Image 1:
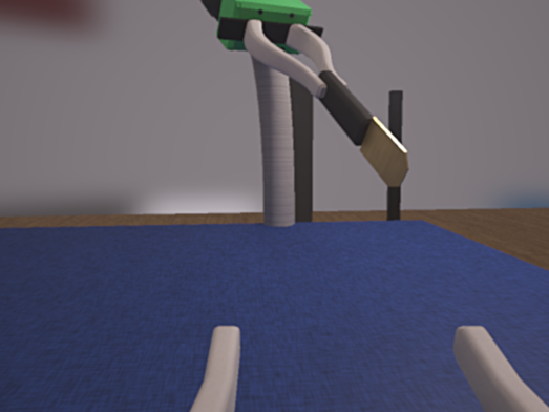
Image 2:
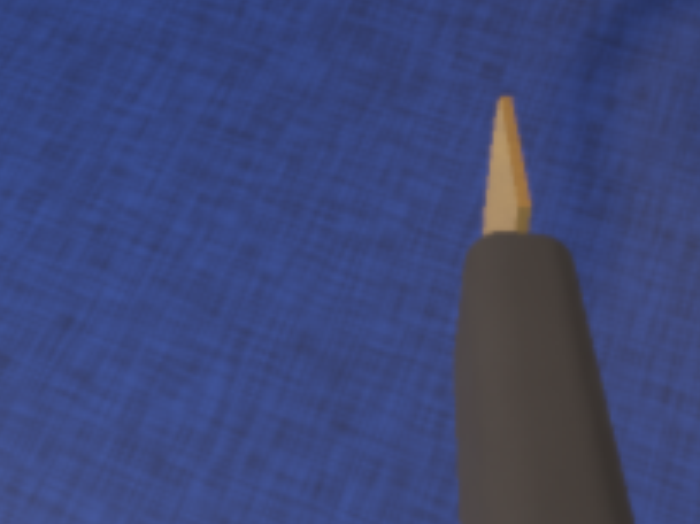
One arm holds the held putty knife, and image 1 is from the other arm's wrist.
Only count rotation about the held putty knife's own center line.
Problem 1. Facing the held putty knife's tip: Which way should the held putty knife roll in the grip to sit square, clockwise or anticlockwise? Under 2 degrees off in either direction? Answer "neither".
Clockwise

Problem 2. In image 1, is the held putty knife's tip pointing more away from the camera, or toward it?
Toward
